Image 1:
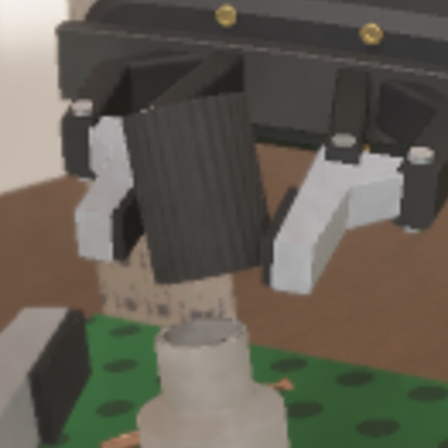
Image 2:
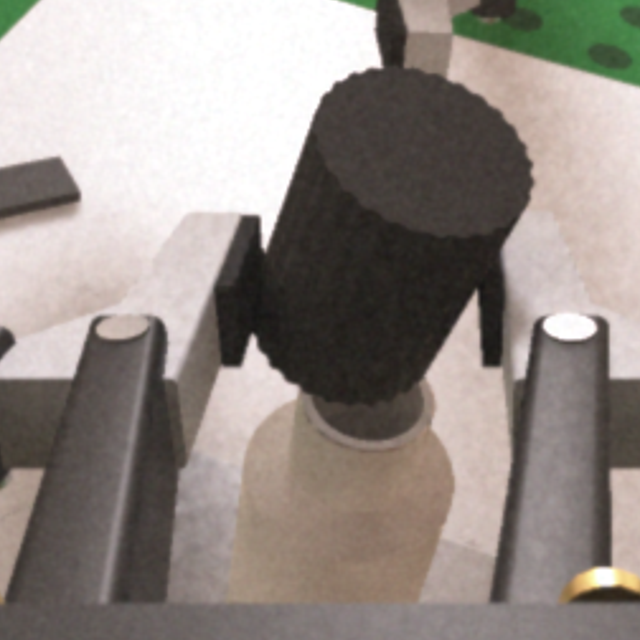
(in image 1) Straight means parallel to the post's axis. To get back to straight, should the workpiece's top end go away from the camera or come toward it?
Toward
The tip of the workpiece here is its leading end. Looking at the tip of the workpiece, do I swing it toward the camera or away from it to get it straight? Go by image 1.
Away
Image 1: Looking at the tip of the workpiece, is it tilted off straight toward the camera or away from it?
Toward
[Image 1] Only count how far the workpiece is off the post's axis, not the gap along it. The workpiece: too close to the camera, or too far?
Too close
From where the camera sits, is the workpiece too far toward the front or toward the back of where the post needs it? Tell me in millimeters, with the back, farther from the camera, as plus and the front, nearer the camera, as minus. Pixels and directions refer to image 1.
-1.9 mm
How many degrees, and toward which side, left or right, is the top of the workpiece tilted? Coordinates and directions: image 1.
5.6 degrees, left
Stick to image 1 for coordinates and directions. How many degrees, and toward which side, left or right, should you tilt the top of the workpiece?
5.6 degrees, right
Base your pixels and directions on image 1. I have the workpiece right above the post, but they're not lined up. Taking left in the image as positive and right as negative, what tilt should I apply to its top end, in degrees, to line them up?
-5.6°
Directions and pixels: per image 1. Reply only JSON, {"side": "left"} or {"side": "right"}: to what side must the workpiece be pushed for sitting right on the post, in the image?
{"side": "left"}
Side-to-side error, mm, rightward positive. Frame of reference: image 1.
4.2 mm
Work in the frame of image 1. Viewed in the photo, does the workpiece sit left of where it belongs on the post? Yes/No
No
